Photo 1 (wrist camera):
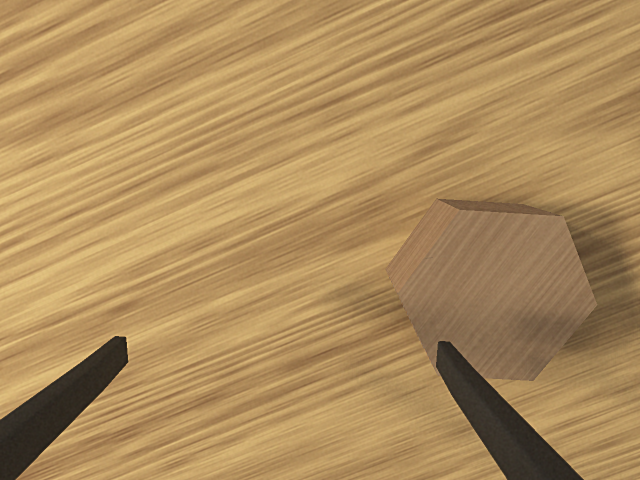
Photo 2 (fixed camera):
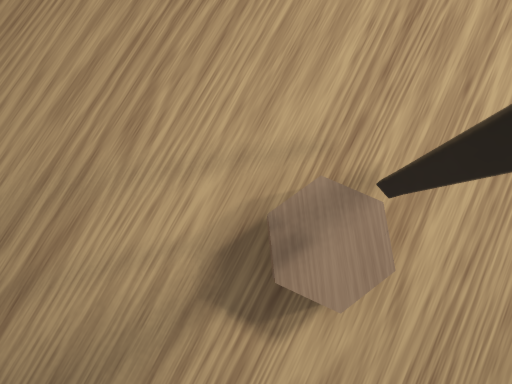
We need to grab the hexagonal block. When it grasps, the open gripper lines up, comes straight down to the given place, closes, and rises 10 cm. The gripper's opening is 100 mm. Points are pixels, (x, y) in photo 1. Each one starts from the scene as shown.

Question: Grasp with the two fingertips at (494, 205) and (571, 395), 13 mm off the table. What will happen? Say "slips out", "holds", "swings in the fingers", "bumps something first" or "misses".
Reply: bumps something first

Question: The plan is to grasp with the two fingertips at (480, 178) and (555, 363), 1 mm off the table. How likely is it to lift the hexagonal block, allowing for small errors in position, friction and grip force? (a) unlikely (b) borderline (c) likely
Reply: b

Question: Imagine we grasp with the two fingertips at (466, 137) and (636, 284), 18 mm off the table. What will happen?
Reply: A finger catches its edge, and pushes it aside.
